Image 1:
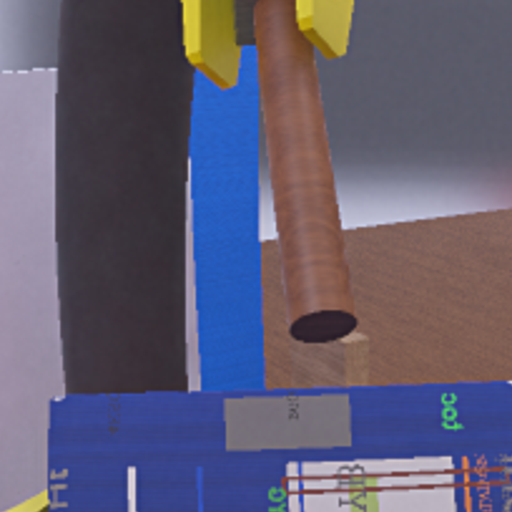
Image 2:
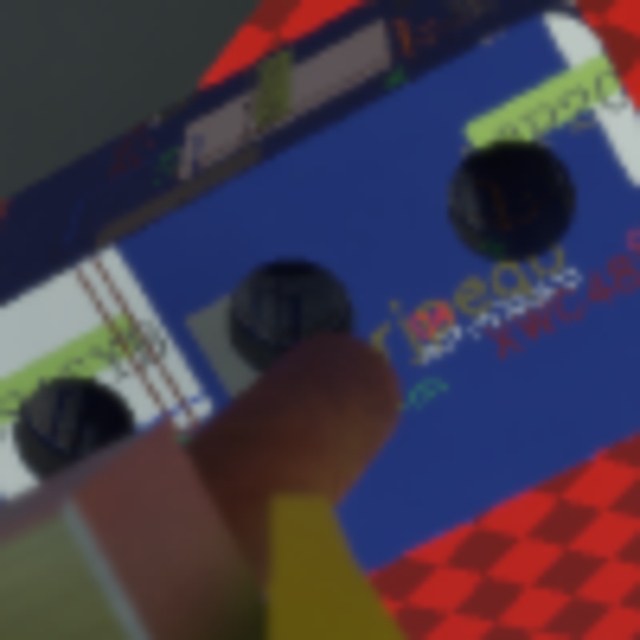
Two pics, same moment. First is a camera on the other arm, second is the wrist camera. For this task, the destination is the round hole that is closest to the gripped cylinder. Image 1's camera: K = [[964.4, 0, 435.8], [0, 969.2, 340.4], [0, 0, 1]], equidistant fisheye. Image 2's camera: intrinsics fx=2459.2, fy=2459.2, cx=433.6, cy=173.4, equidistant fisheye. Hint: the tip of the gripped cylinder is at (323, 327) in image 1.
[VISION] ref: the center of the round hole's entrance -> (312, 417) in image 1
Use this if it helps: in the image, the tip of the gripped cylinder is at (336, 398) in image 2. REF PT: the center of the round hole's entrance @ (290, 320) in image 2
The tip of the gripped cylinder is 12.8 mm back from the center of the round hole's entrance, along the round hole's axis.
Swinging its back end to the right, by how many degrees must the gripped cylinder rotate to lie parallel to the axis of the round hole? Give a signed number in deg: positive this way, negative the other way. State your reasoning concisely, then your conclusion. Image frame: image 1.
Leading end at (323, 327)
50 mm back along its center line: (288, 75)
If it were straight, that would be at (316, 33)
The difference has a component of 28.9 px to the left
At about 5.87 px/mm, that's 28.9 / 5.87 = 4.9 mm
Its back end leans asin(4.9 / 50) = 6° that way, so its leading end points to the right
So: 6

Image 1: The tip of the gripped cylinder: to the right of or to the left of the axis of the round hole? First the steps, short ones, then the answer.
Leading end at (323, 327), round hole at (312, 417)
Gap along the axis ≈ 12.8 mm
Pushed straight in, it lands at (326, 413)
Its miss has a component of 14.3 px to the right
Scale that way ≈ 6.83 px/mm
Offset = 14.3 / 6.83 = 2.1 mm
So: right

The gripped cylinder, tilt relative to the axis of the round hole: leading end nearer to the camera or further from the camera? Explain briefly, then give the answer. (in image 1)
Leading end at (323, 327)
50 mm back along its center line: (288, 75)
If it were straight, that would be at (316, 33)
The difference has a component of 34.1 px further from the camera
At about 2.98 px/mm, that's 34.1 / 2.98 = 11.4 mm
Its back end leans asin(11.4 / 50) = 13° that way, so its leading end points nearer to the camera
So: nearer

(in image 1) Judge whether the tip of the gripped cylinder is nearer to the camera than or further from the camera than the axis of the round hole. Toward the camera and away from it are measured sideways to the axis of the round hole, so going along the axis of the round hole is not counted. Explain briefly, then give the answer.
Image 1: leading end at (323, 327), round hole at (312, 417)
Image 2: leading end at (336, 398), round hole at (290, 320)
Let g be the gap along the axis, d the offset away from image 1's camera, and s the offset to the right in image 1
s ≈ 2.1 mm
In image 1 it looks 13.2 mm out along the axis: 0.99 g - 0.16 d = 13.2
In image 2 it looks 6.0 mm out along the axis: 0.31 g - 0.84 d - 0.45 s = 6.0
Solving: g = 12.8 mm, d = -3.6 mm
So: nearer

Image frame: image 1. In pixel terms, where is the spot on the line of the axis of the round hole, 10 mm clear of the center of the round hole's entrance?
(310, 351)

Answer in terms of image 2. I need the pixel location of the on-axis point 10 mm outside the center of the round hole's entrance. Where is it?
(290, 360)

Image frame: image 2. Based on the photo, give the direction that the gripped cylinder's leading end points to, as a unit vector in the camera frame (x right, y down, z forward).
[0.14, -0.10, 0.99]

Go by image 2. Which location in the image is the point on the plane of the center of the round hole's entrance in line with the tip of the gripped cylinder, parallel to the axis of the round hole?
(333, 344)

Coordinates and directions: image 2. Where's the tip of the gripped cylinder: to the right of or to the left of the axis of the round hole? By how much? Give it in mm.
3.4 mm right

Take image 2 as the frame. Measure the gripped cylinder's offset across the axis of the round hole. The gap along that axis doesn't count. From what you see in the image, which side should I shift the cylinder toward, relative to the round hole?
The left

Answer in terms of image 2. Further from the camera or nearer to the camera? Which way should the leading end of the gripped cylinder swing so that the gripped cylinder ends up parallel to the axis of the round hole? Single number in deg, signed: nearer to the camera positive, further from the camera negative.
9
